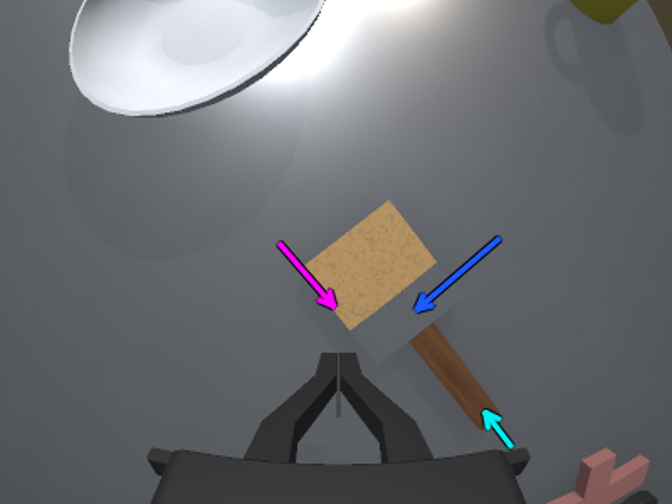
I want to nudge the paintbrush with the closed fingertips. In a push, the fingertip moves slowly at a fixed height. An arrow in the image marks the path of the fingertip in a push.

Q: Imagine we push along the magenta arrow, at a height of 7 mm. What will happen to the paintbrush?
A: It slides, and turns counterclockwise by about 15° (seen from above).
